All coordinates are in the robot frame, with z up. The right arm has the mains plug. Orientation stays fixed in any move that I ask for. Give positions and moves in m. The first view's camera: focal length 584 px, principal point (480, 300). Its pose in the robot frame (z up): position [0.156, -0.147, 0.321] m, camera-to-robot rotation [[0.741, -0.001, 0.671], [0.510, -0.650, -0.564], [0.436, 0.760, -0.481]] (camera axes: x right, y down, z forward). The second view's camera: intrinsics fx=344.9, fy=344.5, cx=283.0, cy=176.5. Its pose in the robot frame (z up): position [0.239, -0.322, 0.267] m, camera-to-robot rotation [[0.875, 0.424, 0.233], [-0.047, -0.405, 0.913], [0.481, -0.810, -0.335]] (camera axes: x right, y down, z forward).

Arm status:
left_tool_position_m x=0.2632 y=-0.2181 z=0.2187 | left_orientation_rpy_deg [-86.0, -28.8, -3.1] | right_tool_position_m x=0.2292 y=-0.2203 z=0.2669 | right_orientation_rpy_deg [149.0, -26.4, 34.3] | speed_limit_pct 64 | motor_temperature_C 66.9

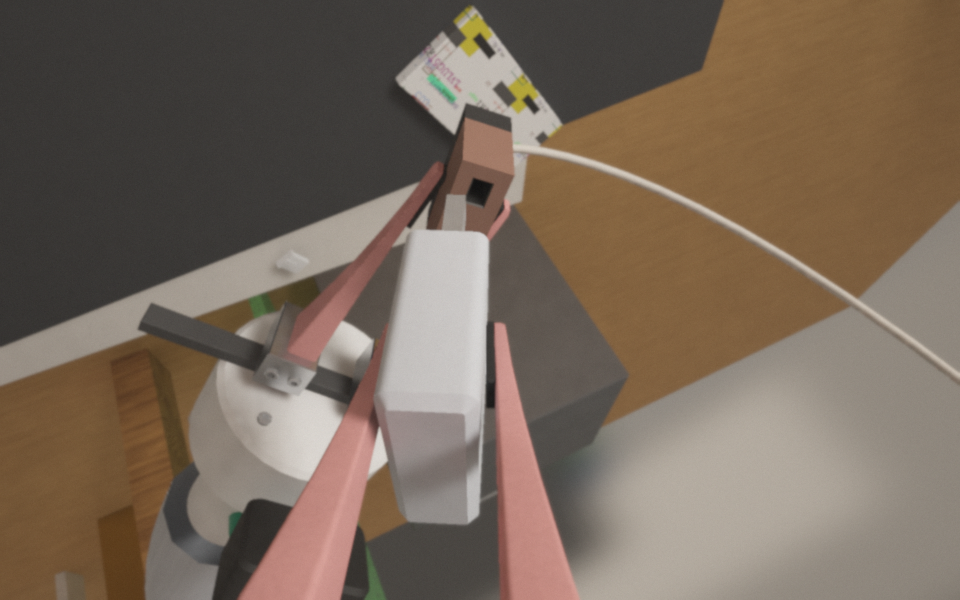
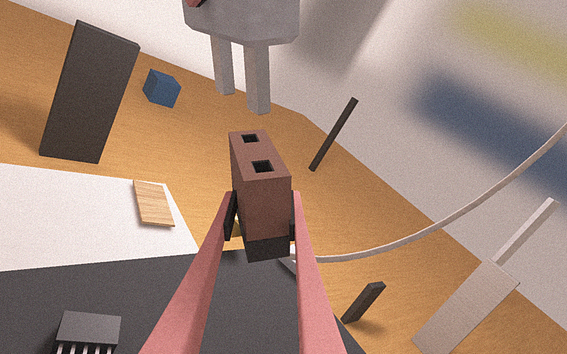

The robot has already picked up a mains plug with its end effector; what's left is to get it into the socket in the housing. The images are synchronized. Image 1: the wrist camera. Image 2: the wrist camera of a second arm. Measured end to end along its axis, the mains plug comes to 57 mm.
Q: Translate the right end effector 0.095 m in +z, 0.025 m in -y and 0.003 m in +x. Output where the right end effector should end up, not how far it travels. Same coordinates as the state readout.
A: x=0.2322 y=-0.2453 z=0.3619
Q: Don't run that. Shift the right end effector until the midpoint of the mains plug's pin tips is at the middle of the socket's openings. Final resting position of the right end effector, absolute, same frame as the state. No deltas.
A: x=0.2398 y=-0.2243 z=0.2561
